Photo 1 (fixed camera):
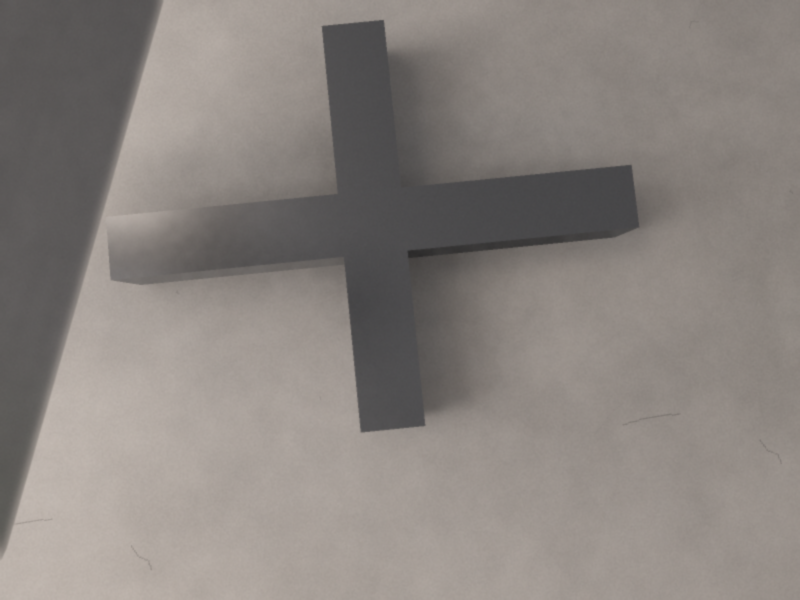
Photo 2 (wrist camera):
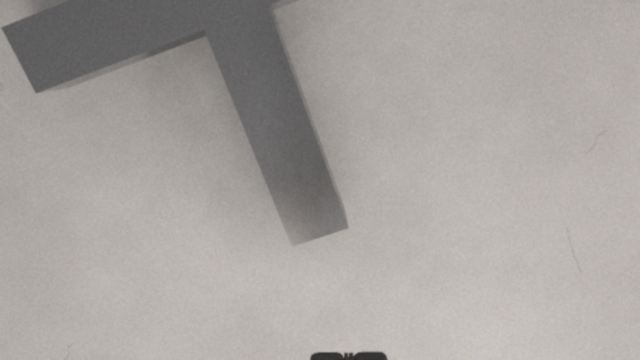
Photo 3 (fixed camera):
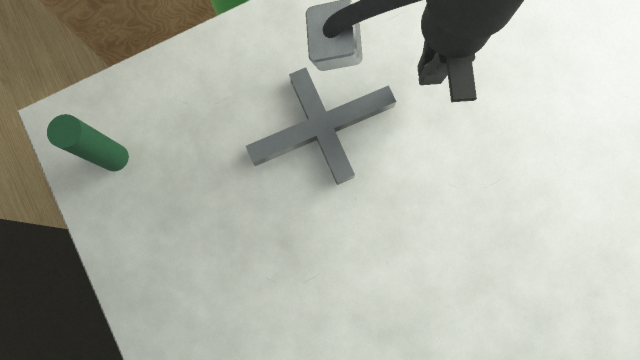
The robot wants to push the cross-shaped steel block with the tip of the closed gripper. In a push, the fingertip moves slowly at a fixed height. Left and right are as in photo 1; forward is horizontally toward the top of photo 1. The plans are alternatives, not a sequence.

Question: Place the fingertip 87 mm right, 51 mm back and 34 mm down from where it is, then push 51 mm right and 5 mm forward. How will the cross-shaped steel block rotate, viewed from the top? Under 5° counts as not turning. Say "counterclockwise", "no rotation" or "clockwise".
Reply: counterclockwise

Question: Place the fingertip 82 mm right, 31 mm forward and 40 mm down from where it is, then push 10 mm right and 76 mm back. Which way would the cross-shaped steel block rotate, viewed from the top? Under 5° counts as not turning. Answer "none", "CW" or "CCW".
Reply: CCW

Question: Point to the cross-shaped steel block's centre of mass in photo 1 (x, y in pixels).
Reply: (374, 227)

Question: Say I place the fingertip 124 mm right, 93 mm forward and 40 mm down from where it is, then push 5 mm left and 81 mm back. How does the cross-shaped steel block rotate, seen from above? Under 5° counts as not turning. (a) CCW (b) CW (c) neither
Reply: c

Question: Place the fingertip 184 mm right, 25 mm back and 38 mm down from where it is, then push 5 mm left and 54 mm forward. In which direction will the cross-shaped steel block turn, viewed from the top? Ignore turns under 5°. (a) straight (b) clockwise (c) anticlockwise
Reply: c

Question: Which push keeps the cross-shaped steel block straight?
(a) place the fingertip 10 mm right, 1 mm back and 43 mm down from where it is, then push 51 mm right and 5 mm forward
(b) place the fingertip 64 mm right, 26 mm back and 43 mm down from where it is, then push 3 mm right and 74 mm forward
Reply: (a)
